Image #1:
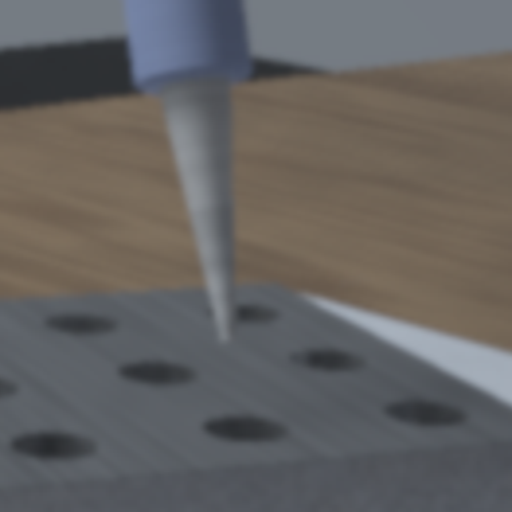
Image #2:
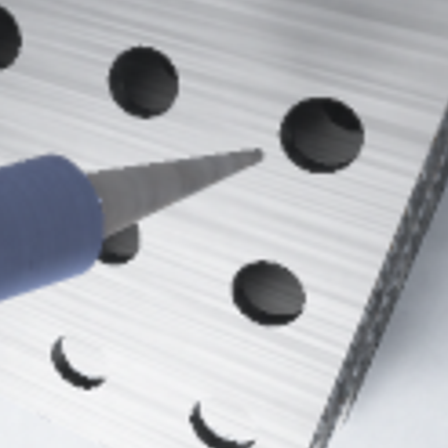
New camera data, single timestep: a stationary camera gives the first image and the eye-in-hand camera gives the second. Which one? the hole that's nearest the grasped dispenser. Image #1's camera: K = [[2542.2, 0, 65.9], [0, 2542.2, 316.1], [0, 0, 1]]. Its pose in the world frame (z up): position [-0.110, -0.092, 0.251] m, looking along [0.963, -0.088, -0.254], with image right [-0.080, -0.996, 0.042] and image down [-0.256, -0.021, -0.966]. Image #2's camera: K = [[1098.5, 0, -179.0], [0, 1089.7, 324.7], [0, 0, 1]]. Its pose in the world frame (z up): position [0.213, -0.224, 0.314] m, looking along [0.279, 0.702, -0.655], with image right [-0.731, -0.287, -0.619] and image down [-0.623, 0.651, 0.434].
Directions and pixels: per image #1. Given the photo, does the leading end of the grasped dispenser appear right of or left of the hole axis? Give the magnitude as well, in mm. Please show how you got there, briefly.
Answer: Leading end at (229, 340), hole at (245, 429)
Gap along the axis ≈ 11.4 mm
Pushed straight in, it lands at (224, 419)
Its miss has a component of 22.2 px left
Scale that way ≈ 7.2 px/mm
Offset = 22.2 / 7.2 = 3.1 mm
Answer: left, 3.1 mm

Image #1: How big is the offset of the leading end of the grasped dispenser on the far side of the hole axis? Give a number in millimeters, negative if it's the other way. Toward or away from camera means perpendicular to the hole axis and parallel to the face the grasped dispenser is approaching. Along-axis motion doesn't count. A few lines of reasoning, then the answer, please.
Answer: Image #1: leading end at (229, 340), hole at (245, 429)
Image #2: leading end at (258, 155), hole at (320, 136)
Let g be the gap along the axis, d the offset away from image #1's camera, and s the offset to the right in image #1
s ≈ -3.1 mm
In image #1 it looks 12.1 mm out along the axis: 0.96 g + 0.29 d = 12.1
In image #2 it looks -4.3 mm across the axis (down is positive): -1.0 d + 0.04 s = -4.3
Solving: g = 11.3 mm, d = 4.2 mm
Answer: 4.2

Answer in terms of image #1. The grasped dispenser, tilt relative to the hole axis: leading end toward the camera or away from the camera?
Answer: toward

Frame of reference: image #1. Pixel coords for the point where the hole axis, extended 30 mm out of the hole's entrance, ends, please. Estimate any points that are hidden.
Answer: (259, 217)

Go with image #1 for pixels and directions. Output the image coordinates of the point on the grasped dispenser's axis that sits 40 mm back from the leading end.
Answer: (191, 58)

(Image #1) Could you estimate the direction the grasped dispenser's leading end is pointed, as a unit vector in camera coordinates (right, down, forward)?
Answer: [0.13, 0.99, -0.08]

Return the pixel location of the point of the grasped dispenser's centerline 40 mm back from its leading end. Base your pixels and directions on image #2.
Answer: (43, 220)

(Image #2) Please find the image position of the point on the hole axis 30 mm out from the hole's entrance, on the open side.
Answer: (247, 208)

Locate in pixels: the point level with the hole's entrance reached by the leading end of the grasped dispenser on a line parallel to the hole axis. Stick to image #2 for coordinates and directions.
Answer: (285, 130)
